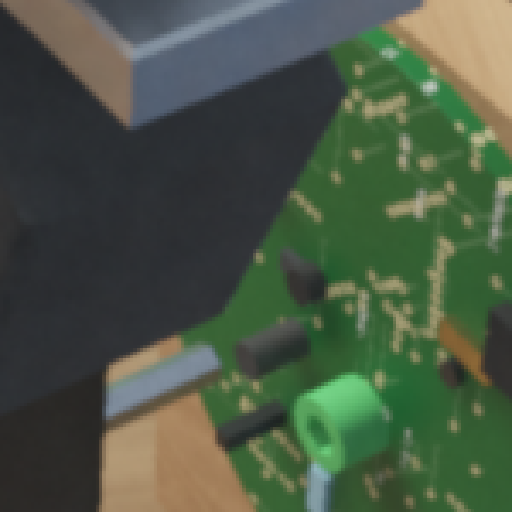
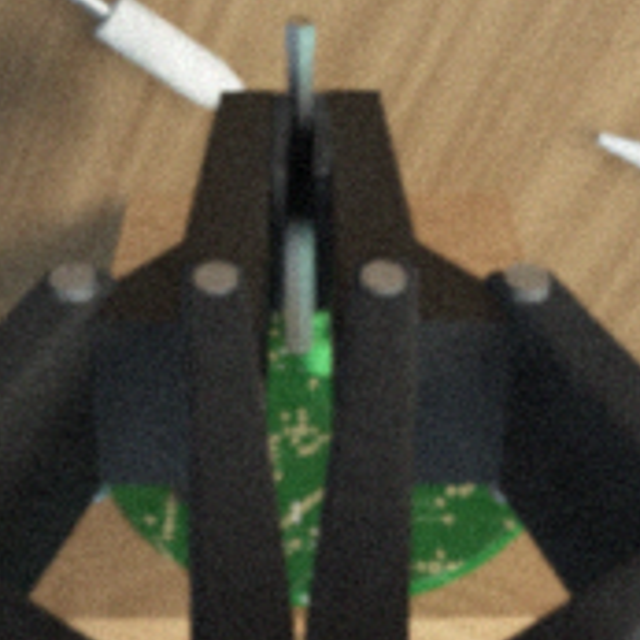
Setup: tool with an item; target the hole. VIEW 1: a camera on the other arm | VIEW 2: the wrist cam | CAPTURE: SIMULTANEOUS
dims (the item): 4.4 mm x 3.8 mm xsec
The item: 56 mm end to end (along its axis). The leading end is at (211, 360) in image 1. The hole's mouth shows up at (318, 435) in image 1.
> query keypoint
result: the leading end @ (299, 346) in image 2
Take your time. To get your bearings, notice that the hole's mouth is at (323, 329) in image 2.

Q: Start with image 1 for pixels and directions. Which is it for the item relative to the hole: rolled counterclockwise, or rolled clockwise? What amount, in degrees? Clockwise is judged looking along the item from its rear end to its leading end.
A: Unclear from this view: probably between 6 deg clockwise and 30 deg counterclockwise. A closer look or another angle would help.
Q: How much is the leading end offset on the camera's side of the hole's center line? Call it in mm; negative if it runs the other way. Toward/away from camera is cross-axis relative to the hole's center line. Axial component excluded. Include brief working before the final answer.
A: Image 1: leading end at (211, 360), hole at (318, 435)
Image 2: leading end at (299, 346), hole at (323, 329)
Let g be the gap along the axis, d the offset away from image 1's camera, and s the offset downward in image 1
s ≈ -11.7 mm
In image 1 it looks 6.3 mm out along the axis: 0.9 g + 0.45 d + 0.01 s = 6.3
In image 2 it looks -3.7 mm across the axis (right is positive): 0.59 d - 0.81 s = -3.7
Solving: g = 18.3 mm, d = -22.3 mm
=> +22.3
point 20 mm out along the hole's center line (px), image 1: (166, 508)
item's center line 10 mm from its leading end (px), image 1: (127, 399)
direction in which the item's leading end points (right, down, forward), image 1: [0.83, -0.39, 0.40]
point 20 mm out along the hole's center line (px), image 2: (324, 238)
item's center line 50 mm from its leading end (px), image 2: (299, 59)
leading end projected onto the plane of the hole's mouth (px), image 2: (299, 435)
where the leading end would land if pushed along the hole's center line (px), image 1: (359, 293)
